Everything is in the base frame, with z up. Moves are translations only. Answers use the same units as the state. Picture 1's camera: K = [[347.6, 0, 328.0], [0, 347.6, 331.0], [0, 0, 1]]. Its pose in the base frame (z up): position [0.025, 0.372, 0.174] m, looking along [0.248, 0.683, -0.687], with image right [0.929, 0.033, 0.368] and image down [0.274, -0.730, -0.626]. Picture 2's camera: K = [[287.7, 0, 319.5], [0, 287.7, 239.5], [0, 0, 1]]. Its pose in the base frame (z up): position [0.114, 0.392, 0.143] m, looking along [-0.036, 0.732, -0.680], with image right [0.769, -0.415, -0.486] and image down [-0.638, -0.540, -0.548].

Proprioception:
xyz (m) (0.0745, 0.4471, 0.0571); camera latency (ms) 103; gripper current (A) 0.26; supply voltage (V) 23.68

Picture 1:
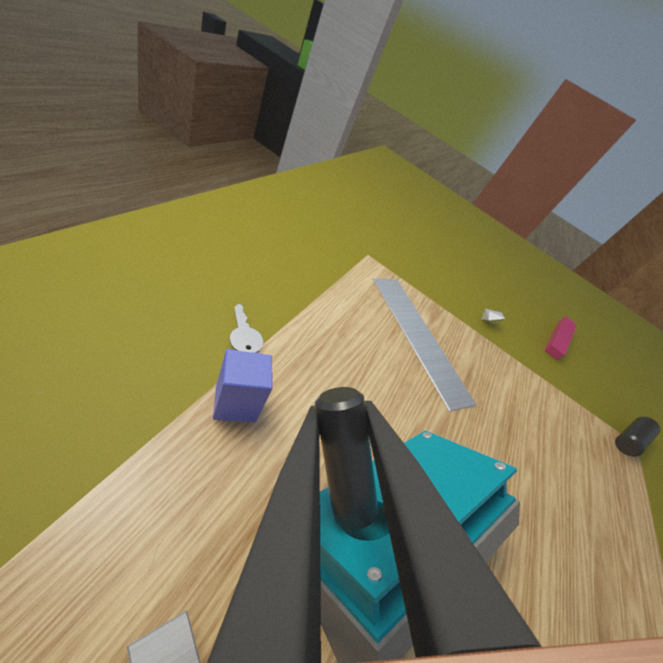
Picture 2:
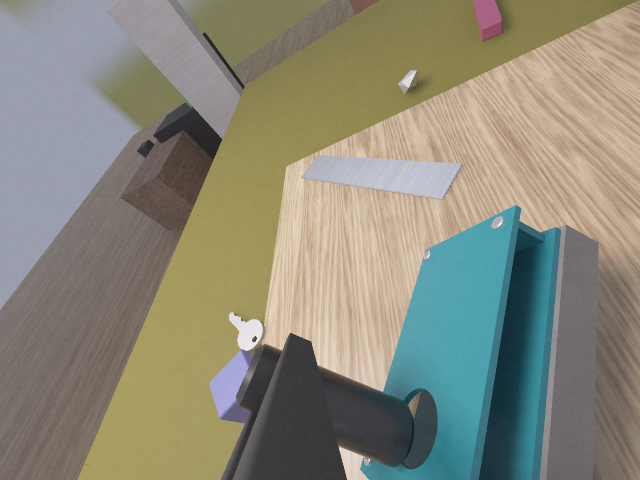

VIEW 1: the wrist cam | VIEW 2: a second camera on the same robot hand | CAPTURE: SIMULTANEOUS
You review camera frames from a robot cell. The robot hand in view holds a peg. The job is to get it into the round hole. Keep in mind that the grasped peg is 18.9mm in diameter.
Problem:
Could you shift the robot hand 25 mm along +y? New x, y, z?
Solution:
(0.0745, 0.4721, 0.0571)
